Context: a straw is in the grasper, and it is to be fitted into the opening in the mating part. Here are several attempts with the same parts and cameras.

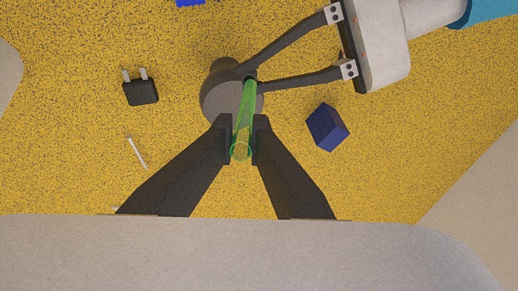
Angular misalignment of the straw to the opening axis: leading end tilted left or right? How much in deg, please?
0°
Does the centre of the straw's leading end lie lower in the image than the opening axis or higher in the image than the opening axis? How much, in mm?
0.1 mm higher
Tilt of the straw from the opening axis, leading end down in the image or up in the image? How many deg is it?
0°
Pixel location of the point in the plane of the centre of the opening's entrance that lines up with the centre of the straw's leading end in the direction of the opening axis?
[251, 81]

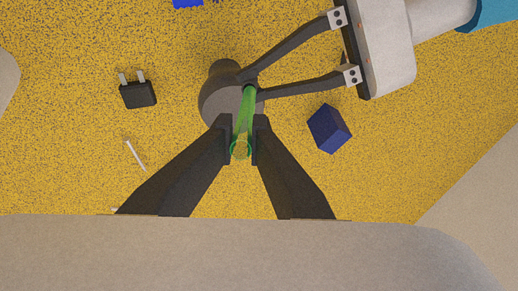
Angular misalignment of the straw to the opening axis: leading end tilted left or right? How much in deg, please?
0°
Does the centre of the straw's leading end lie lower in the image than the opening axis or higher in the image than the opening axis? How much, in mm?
1.3 mm lower
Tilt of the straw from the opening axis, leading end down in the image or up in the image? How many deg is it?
4° down
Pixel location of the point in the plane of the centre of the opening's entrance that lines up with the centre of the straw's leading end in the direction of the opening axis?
[250, 90]

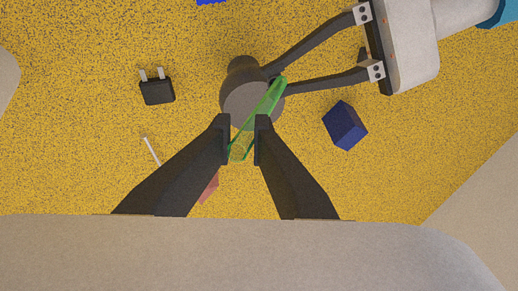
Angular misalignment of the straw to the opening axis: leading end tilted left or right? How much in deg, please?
11° right
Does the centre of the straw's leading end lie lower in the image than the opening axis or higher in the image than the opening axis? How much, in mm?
5.1 mm higher
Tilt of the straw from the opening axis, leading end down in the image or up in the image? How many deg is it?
0°
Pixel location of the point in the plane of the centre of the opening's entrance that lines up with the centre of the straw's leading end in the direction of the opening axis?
[280, 78]
